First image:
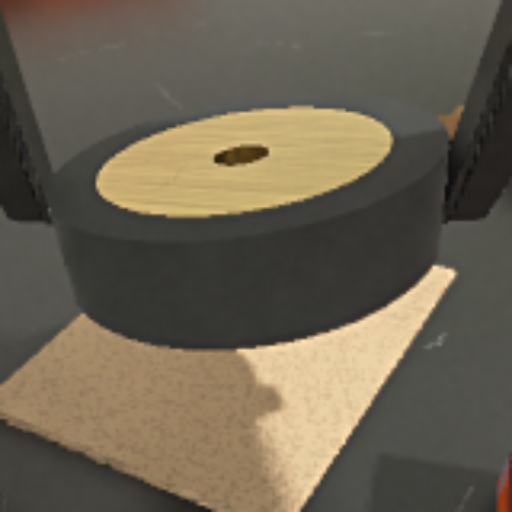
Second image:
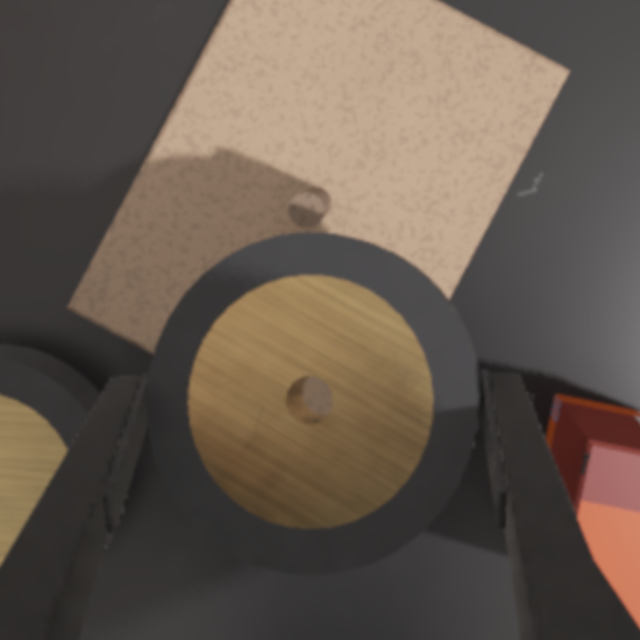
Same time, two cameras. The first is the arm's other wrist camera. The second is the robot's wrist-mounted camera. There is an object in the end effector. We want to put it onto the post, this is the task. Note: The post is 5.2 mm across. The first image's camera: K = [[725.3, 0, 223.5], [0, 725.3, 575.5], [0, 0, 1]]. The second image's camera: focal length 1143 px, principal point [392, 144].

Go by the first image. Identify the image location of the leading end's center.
[251, 258]
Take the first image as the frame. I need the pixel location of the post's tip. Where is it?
[232, 196]
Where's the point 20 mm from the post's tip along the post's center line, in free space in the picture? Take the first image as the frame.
[232, 32]
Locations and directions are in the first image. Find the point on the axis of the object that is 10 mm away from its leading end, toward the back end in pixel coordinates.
[242, 168]
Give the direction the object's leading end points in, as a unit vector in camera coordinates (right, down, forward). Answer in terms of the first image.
[0.13, 0.68, 0.72]
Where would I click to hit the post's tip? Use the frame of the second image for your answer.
[306, 210]
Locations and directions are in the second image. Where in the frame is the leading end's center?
[324, 392]
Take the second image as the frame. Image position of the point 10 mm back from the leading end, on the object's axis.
[311, 399]
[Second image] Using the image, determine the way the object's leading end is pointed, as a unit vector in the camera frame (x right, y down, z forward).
[0.11, 0.13, 0.99]
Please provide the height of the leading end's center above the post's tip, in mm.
5.1 mm
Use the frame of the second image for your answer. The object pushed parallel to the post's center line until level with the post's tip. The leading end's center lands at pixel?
[326, 385]
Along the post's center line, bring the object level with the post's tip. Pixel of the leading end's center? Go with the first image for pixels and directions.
[251, 296]
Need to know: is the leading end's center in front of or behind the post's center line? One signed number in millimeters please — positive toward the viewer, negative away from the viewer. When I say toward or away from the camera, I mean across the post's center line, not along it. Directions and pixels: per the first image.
25.0
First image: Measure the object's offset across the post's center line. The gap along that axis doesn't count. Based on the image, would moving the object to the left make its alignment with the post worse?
No
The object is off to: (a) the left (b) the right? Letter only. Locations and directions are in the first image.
b
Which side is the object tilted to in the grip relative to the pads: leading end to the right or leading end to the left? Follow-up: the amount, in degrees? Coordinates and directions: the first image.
Right, 7°
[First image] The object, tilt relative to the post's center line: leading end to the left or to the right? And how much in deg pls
Right, 7°
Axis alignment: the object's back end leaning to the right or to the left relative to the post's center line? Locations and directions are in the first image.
Left
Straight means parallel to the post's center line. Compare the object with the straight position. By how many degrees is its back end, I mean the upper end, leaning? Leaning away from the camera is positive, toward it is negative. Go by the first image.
+7°
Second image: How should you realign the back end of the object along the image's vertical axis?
Tilt it down
